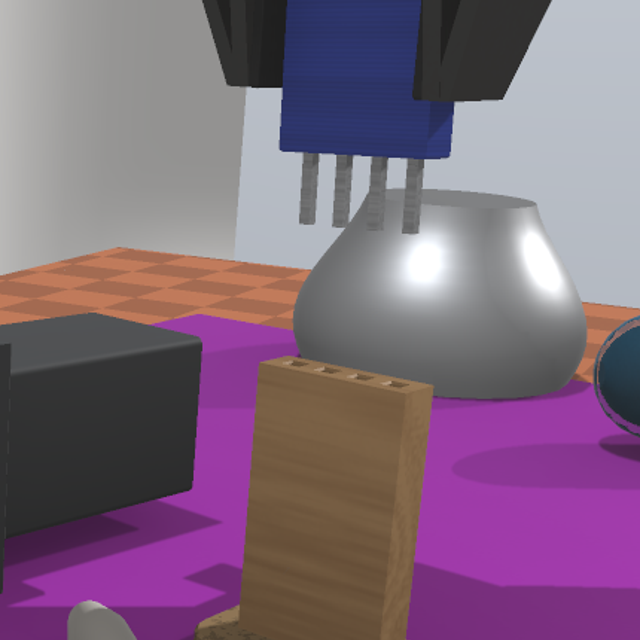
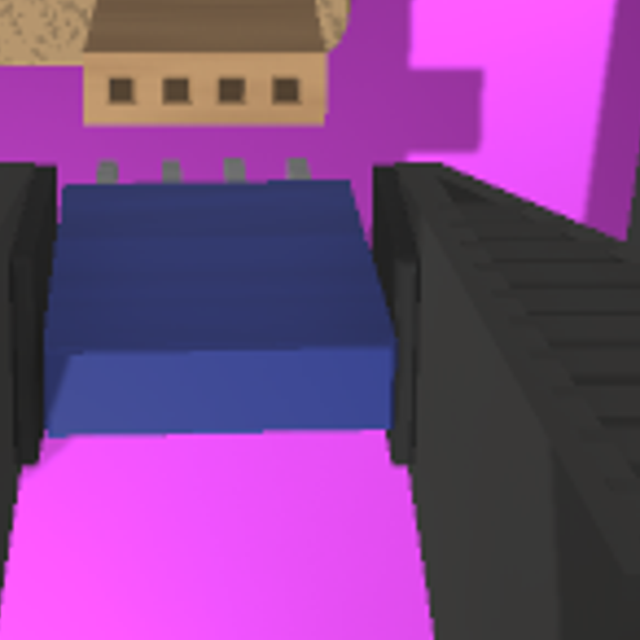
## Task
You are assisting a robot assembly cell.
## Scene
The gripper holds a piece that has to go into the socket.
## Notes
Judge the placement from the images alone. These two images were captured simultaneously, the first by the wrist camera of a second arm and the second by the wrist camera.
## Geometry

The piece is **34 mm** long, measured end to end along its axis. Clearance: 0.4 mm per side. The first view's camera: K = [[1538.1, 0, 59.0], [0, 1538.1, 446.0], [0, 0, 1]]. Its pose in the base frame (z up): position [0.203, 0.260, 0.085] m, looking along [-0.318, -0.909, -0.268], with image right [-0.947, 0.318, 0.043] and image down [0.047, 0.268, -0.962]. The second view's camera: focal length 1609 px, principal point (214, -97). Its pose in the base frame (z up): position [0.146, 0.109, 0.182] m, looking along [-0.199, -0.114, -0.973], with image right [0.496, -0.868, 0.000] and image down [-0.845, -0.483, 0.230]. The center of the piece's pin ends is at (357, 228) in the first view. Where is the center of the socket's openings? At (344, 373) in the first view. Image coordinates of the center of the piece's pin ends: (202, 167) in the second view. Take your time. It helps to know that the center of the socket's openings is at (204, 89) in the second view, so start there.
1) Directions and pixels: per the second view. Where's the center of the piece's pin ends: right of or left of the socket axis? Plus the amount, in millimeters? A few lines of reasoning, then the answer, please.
Tip at (202, 167), socket at (204, 89)
Gap along the axis ≈ 19.2 mm
Pushed straight in, it lands at (203, 86)
Its miss has a component of 0.7 px left
Scale that way ≈ 10.83 px/mm
Offset = 0.7 / 10.83 = 0.1 mm
Answer: left, 0.1 mm
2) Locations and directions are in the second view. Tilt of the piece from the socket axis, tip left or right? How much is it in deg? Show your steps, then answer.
Tip at (202, 167)
30 mm back along its center line: (218, 361)
If it were straight, that would be at (198, 354)
The difference has a component of 19.3 px right
At about 15.98 px/mm, that's 19.3 / 15.98 = 1.2 mm
Its back end leans asin(1.2 / 30) = 2° that way, so its tip points left
Answer: left, 2°
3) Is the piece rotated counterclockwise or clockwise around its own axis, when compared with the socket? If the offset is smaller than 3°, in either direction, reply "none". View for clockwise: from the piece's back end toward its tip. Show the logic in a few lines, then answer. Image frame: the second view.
Across its tip, its midline runs from (98, 169) to (306, 165)
Matched to the socket, that would run from (98, 169) to (306, 165)
So it's rolled about 0°
Answer: none
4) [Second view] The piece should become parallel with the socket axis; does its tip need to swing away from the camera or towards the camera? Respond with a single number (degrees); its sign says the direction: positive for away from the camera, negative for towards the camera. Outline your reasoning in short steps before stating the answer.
Tip at (202, 167)
30 mm back along its center line: (218, 361)
If it were straight, that would be at (198, 354)
The difference has a component of 7.0 px away from the camera
At about 14.52 px/mm, that's 7.0 / 14.52 = 0.5 mm
Its back end leans asin(0.5 / 30) = 1° that way, so its tip points towards the camera
Answer: 1
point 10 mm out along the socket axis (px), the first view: (351, 298)
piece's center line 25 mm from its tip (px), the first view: (371, 27)
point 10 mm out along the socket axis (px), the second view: (203, 129)
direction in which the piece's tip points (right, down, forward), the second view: [-0.04, -0.25, 0.97]
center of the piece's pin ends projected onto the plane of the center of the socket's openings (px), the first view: (343, 374)
